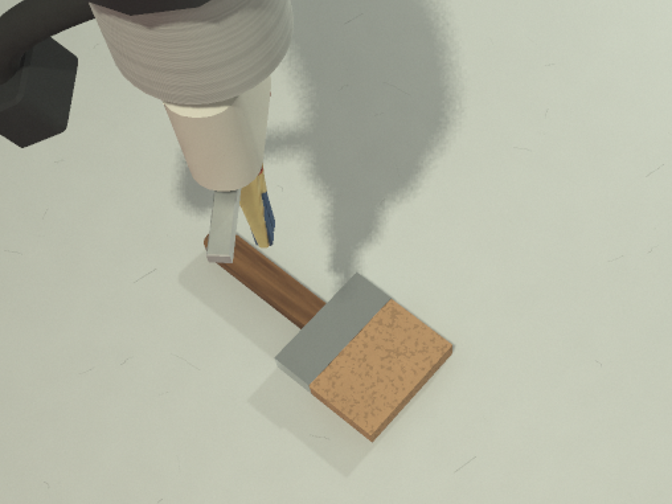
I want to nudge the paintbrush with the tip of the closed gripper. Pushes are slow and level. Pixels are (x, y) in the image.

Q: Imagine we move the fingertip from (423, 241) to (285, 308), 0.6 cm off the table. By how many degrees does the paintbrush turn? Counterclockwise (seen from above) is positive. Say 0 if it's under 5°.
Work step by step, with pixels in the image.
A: In the image, it goes mostly left.
The center of mass is at (333, 331).
The push's line passes above the center of mass.
Pushing left, above the center of mass, turns it counterclockwise.
Answer: 37
